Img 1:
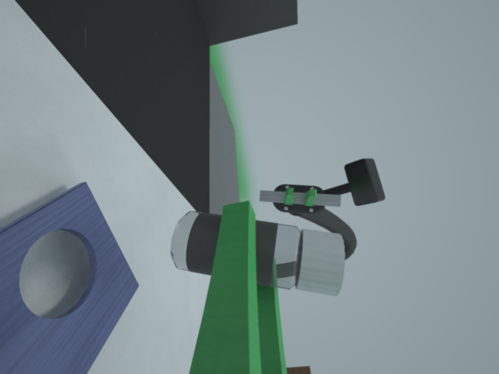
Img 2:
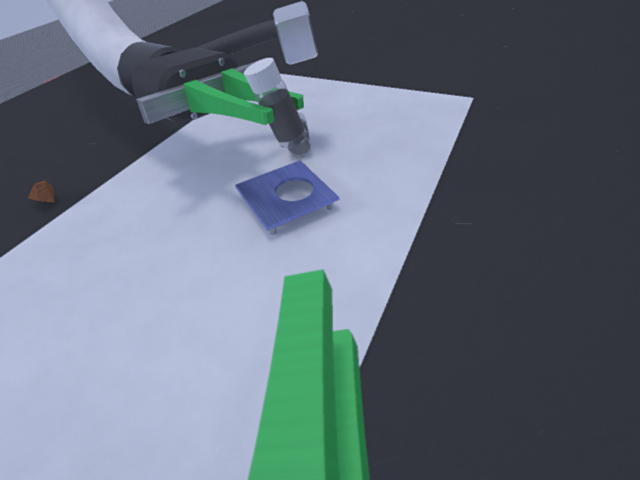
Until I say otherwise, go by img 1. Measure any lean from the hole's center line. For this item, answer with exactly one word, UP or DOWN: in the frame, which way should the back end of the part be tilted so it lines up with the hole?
UP

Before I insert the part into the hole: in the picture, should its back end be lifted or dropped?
Lifted

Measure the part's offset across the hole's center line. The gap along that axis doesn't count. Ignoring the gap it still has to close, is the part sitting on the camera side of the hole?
No

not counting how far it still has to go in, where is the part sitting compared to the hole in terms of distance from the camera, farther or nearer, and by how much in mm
farther, 3 mm

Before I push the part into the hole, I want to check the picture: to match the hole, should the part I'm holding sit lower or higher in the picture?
lower
